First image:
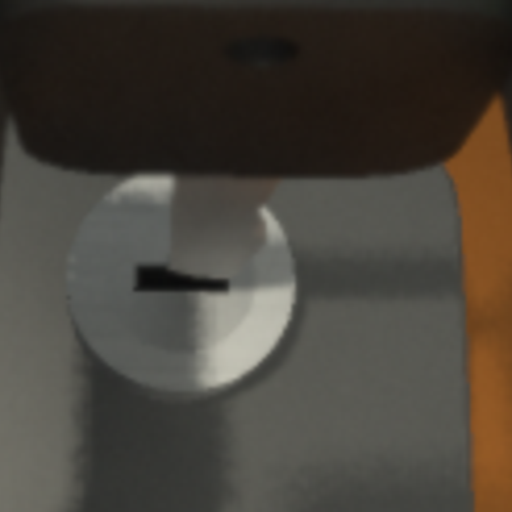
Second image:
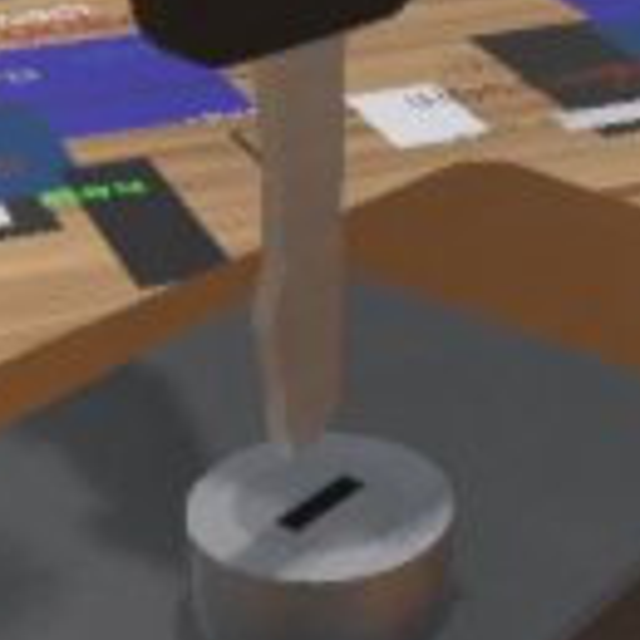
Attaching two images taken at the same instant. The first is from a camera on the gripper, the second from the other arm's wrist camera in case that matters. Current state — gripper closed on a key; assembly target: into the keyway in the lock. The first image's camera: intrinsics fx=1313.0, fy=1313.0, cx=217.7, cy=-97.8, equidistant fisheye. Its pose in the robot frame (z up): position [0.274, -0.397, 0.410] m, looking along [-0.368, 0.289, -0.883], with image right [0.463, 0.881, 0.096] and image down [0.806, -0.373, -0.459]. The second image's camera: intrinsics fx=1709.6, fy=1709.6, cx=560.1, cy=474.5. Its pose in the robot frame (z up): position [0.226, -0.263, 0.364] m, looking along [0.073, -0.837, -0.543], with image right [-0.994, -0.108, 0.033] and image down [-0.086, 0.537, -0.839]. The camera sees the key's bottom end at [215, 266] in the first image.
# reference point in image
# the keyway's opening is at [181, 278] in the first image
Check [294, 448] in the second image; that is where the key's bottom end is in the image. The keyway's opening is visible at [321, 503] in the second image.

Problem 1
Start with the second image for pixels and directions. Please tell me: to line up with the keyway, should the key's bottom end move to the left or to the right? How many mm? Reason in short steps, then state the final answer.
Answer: Bottom at [294, 448], keyway at [321, 503]
Gap along the axis ≈ 6.7 mm
Pushed straight in, it lands at [298, 517]
Its miss has a component of 23.4 px to the left
Scale that way ≈ 12.28 px/mm
Offset = 23.4 / 12.28 = 1.9 mm
Final answer: 1.9 mm right
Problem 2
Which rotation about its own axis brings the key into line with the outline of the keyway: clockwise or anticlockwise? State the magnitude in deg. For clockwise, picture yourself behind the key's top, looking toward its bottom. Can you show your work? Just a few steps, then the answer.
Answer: Across its bottom, its midline runs from [284, 443] to [304, 452]
Matched to the keyway, that would run from [284, 443] to [304, 452]
So it's rolled about 0°
Final answer: 0°
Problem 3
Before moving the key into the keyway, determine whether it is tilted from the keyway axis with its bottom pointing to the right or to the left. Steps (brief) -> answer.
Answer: Bottom at [294, 448]
30 mm back along its center line: [295, 82]
If it were straight, that would be at [272, 85]
The difference has a component of 23.3 px to the right
At about 14.37 px/mm, that's 23.3 / 14.37 = 1.6 mm
Its top leans asin(1.6 / 30) = 3° that way, so its bottom points to the left
Final answer: Left
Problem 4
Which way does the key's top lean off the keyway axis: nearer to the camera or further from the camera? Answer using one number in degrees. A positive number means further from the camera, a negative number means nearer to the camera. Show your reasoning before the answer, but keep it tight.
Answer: If it were straight, the key would be seen about 58° from end-on
It's seen about 59° from end-on
Its top leans 59 - 58 = 1° further from the camera, so its bottom points nearer to the camera
Final answer: 1
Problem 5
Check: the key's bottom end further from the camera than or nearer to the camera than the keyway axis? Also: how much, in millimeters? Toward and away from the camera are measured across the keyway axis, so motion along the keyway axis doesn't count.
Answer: 1.9 mm nearer
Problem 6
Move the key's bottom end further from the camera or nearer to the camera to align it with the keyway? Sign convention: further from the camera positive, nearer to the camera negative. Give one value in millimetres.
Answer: 1.9
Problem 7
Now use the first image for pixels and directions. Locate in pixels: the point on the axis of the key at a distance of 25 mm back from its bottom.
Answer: [230, 190]
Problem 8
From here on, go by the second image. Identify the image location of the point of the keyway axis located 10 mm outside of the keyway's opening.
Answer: [315, 399]
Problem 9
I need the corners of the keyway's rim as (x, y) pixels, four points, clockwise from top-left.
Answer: [272, 522], [343, 474], [368, 484], [296, 533]
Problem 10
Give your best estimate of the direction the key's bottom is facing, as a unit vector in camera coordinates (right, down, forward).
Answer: [-0.08, 0.85, 0.52]
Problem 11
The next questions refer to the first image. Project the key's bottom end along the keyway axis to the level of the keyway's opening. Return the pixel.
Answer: [209, 280]
